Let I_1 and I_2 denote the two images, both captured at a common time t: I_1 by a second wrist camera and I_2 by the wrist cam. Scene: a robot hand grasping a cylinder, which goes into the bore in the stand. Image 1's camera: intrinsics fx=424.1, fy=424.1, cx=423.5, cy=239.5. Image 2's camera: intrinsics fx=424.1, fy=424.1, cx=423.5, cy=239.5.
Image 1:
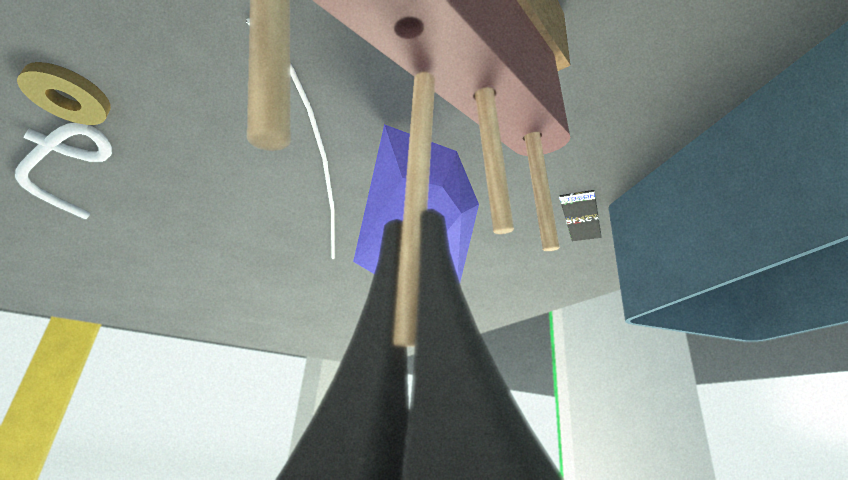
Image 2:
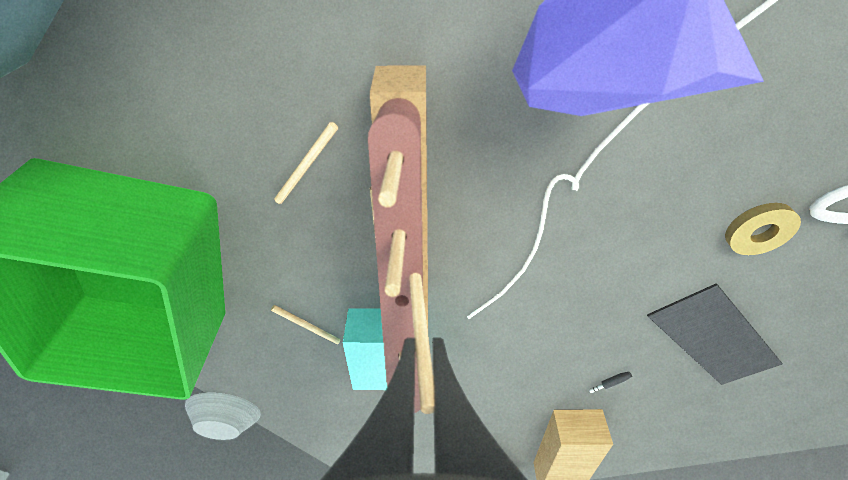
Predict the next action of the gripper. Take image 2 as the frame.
Tilt the cylinder's rear end 6 deg to the left and 7 deg nearer to the camera, pivoting on its tip. Shift the cylinder 5 mm to the left and 13 mm further from the camera. Then guide it straight in.
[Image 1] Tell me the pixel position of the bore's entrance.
(409, 28)
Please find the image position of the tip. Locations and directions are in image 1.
(424, 78)
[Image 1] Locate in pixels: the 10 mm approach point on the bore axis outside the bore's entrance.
(413, 73)
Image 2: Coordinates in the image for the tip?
(415, 277)
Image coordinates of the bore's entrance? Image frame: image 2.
(401, 300)
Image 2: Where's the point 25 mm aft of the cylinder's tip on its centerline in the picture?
(420, 324)
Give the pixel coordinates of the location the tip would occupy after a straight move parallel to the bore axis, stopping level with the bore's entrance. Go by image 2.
(415, 275)
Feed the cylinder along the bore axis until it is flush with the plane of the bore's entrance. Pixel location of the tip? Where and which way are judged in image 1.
(424, 72)
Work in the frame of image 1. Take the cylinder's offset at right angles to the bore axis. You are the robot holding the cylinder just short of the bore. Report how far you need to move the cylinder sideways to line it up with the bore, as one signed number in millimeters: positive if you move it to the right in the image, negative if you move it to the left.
-2 mm
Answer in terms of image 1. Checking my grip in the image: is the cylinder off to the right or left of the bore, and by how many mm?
Right, 2 mm
